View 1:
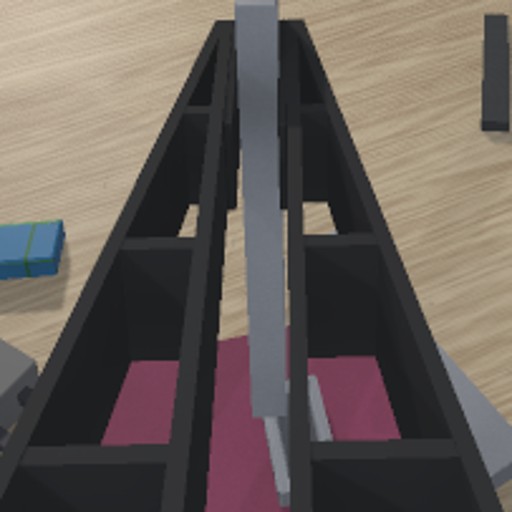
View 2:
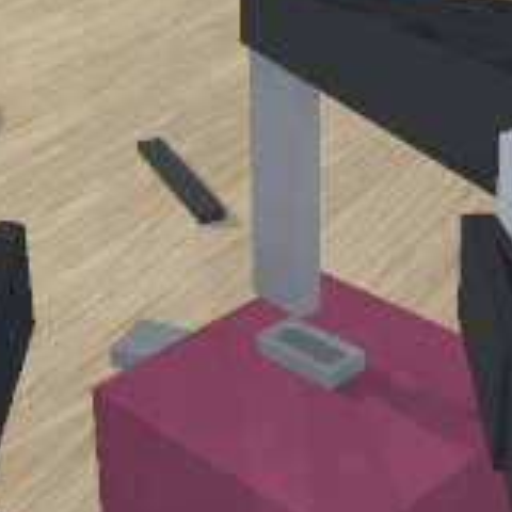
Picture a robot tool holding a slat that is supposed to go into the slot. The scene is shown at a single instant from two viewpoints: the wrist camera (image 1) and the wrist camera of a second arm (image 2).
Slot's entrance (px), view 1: [298, 430]
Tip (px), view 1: [269, 378]
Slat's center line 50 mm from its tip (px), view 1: [263, 172]
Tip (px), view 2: [286, 300]
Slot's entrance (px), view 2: [310, 343]
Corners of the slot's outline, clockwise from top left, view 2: [272, 335], [292, 324], [348, 352], [329, 364]
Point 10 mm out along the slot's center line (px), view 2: [310, 307]
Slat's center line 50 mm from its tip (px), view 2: [284, 95]
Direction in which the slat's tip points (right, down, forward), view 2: [0.01, 0.96, 0.28]
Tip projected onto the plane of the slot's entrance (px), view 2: [286, 345]
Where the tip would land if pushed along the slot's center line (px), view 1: [274, 419]

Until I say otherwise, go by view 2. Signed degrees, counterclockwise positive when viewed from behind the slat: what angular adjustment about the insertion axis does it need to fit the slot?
+11

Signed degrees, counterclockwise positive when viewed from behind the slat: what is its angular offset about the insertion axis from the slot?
-11

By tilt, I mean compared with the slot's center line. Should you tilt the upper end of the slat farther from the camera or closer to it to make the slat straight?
closer

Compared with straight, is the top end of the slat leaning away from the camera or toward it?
Away

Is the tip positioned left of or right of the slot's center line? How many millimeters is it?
Left, 5.6 mm

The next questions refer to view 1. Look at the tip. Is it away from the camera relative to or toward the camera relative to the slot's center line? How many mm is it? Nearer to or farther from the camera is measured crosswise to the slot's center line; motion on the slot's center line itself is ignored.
Away, 3.3 mm
